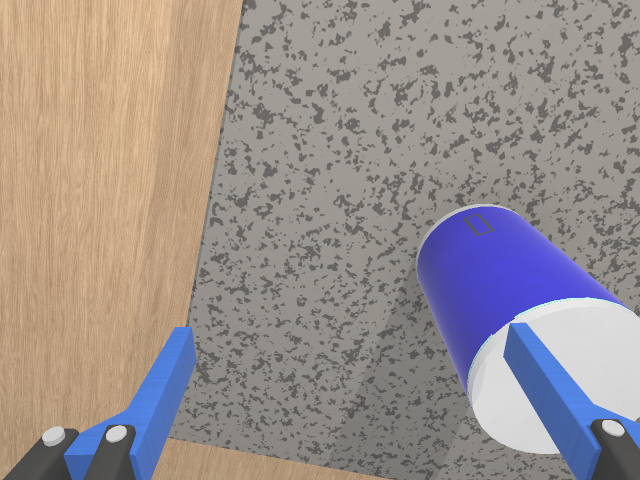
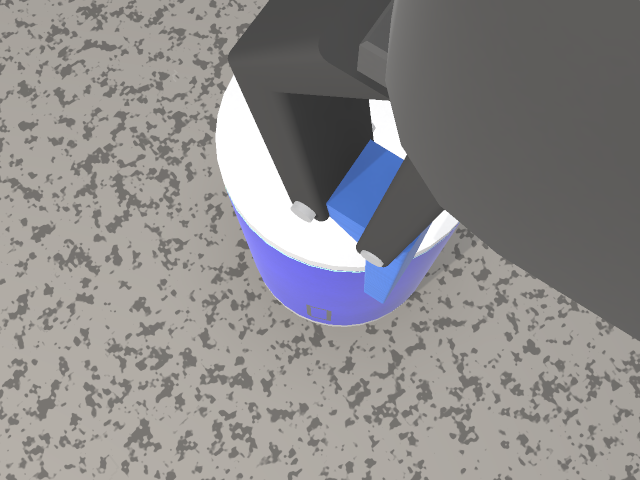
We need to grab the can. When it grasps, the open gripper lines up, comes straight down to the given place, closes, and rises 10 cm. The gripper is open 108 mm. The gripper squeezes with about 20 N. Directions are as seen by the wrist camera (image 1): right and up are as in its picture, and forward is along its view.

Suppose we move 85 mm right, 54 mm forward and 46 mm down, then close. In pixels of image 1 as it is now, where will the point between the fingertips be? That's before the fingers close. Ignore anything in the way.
[524, 413]

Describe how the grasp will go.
It slips out as the fingers close.

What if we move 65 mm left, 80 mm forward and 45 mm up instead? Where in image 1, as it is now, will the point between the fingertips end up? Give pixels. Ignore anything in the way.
[216, 220]

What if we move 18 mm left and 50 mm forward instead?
[303, 317]

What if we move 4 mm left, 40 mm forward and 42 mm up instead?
[335, 224]

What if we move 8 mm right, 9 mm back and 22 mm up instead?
[375, 282]

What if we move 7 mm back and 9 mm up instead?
[351, 321]

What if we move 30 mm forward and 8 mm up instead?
[345, 306]

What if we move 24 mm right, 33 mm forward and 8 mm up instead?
[401, 305]

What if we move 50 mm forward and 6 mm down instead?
[343, 330]
